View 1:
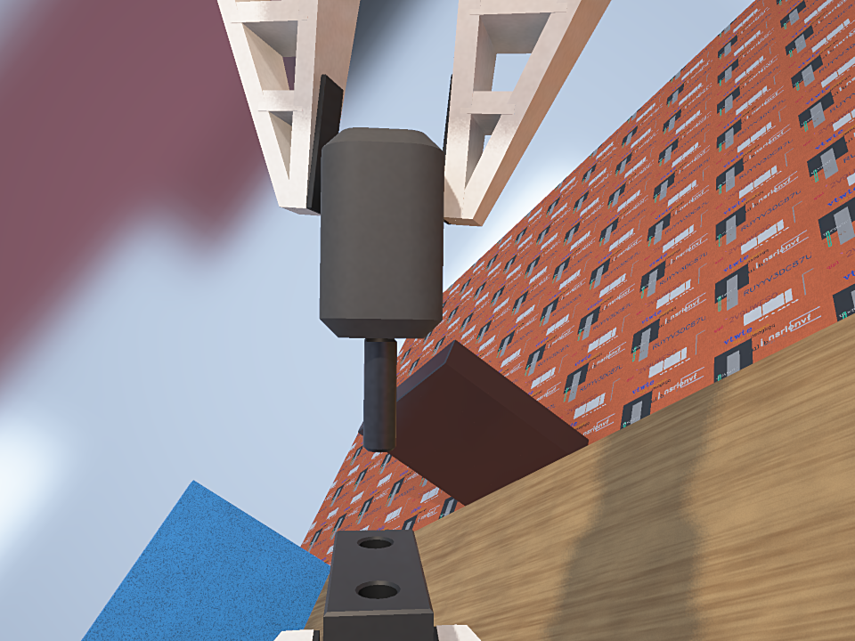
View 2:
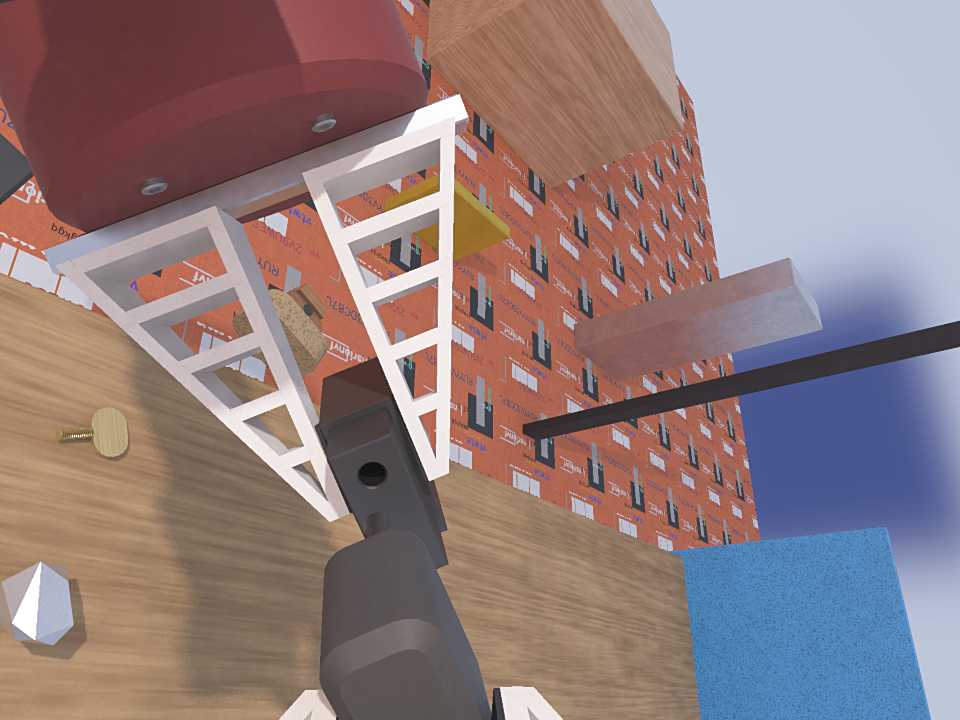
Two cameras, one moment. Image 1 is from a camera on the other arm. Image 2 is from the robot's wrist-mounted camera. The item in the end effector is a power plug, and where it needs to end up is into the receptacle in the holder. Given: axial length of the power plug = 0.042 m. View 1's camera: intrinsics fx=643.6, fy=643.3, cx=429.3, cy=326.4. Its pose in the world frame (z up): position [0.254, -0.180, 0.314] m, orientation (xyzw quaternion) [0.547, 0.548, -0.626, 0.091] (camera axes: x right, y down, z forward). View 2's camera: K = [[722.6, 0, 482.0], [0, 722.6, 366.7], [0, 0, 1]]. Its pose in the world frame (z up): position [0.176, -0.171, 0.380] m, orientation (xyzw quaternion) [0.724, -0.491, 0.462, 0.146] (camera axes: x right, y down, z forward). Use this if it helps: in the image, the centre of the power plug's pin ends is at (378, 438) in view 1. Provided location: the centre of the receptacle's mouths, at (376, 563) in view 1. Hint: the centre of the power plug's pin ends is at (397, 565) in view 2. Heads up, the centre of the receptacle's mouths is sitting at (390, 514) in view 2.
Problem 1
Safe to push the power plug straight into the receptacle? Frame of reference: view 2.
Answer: Yes. It's lined up and straight, so guide it straight in.
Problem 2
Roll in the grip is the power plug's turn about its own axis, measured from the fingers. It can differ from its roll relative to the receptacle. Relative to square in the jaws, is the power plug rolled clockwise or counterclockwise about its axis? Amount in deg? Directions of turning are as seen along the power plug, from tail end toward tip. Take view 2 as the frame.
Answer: counterclockwise, 23°
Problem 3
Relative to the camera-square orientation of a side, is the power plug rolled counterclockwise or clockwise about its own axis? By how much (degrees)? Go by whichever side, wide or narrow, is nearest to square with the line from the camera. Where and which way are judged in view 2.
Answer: counterclockwise, 15°
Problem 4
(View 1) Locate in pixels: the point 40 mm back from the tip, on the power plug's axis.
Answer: (381, 168)
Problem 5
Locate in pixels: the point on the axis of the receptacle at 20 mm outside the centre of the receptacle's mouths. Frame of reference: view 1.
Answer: (378, 428)
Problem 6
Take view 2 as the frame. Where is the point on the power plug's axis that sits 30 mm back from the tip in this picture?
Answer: (412, 682)
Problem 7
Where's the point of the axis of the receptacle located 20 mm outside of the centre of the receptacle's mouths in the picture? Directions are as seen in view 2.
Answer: (397, 568)
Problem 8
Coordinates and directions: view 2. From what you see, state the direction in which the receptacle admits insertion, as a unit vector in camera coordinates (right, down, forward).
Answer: [-0.18, -0.29, 0.94]
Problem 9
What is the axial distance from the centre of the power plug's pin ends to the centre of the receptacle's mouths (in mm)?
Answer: 19 mm
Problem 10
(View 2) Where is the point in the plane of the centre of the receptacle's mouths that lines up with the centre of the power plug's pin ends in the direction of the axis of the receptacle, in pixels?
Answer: (390, 515)
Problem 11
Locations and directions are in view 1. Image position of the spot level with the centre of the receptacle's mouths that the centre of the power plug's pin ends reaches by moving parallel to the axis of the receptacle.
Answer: (376, 563)
